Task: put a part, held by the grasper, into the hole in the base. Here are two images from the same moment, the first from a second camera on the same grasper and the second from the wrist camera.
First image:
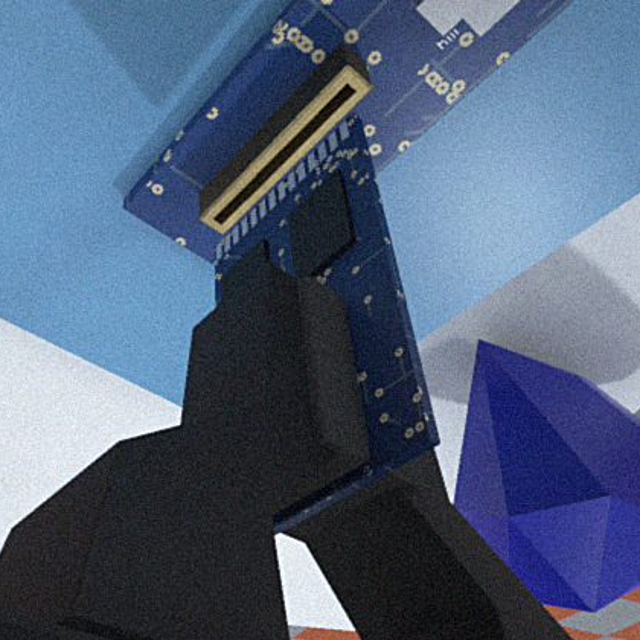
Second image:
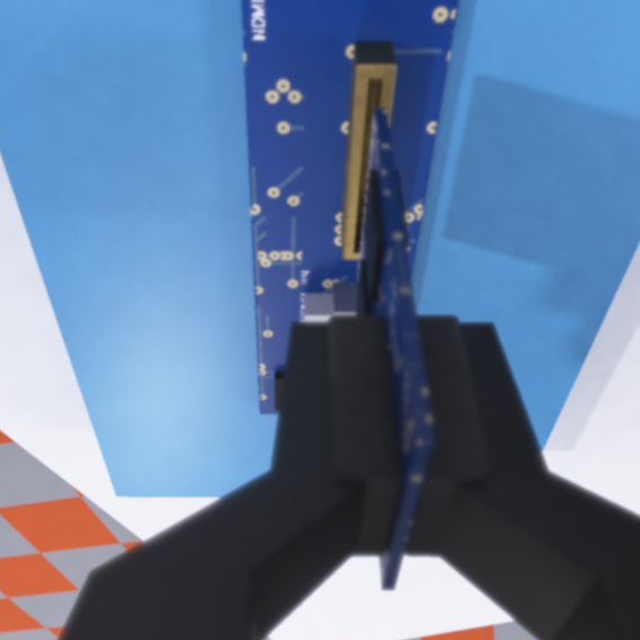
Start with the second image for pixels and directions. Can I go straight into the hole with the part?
Yes. It's lined up and straight, so push it straight in.
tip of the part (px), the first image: [282, 187]
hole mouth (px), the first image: [279, 160]
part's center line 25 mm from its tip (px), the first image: [295, 306]
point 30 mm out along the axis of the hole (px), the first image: [294, 296]
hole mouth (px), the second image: [366, 174]
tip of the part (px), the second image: [370, 203]
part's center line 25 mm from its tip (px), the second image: [382, 324]
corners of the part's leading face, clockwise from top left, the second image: [373, 107], [386, 107], [366, 280], [356, 280]
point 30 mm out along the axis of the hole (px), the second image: [380, 313]
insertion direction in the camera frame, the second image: [0.01, -0.80, 0.61]
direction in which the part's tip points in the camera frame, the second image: [0.01, -0.80, 0.61]
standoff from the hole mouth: 7 mm
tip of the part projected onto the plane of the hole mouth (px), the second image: [367, 175]
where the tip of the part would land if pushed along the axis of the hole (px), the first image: [279, 159]
